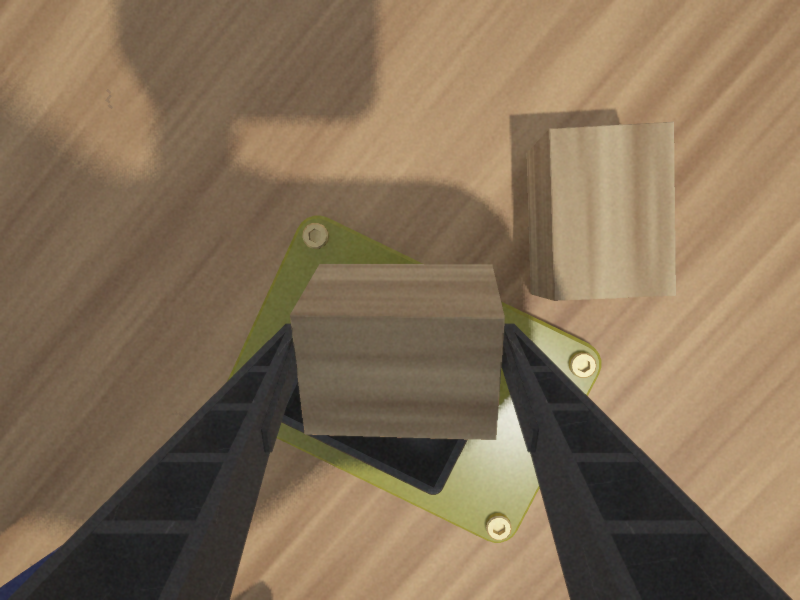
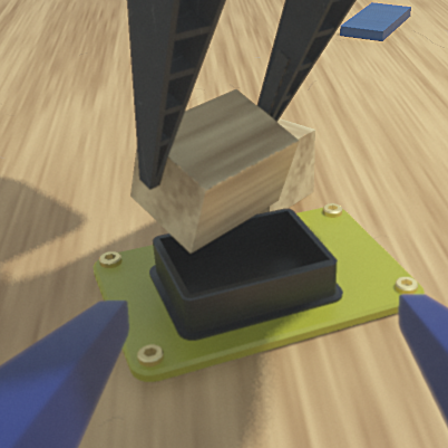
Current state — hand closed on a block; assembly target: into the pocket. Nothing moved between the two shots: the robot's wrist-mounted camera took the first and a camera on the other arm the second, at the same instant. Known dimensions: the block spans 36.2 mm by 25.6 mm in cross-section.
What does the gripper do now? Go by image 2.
Tilt the block's rear end 13 degrees left and 17 degrees farther from the camera, pivoting on its leading end. Roll it 26 degrees clockwise, as seen from its rear end. Shift the block 9.5 mm right and 17.6 mm closer to the camera. Then slide it straight in.
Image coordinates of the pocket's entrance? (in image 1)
x=384, y=396
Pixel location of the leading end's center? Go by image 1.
x=406, y=318
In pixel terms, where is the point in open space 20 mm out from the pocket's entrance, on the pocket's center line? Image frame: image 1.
x=377, y=421
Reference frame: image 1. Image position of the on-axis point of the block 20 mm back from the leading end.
x=399, y=367
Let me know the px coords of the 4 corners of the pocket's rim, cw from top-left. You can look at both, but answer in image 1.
x=334, y=303, x=489, y=378, x=433, y=487, x=282, y=414
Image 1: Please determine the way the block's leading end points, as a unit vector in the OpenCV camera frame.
[0.07, -0.42, 0.90]
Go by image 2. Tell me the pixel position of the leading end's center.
x=206, y=199
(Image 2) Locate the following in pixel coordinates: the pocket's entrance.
x=242, y=248
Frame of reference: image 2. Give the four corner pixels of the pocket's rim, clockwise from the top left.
x=159, y=238, x=287, y=210, x=330, y=259, x=189, y=294
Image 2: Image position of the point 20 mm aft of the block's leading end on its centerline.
x=219, y=148
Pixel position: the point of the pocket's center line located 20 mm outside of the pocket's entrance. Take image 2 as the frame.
x=240, y=185
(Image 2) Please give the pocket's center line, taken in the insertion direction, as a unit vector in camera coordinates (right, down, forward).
[0.00, 0.83, 0.56]
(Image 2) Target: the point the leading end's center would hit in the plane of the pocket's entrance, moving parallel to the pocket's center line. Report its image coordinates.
x=208, y=218
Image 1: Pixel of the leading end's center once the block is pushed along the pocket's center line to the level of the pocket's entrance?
x=406, y=315
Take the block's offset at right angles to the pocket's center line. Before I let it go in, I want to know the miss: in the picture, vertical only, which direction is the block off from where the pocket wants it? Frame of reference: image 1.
Up
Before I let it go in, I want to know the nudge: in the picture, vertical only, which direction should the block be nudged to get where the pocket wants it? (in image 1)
Down
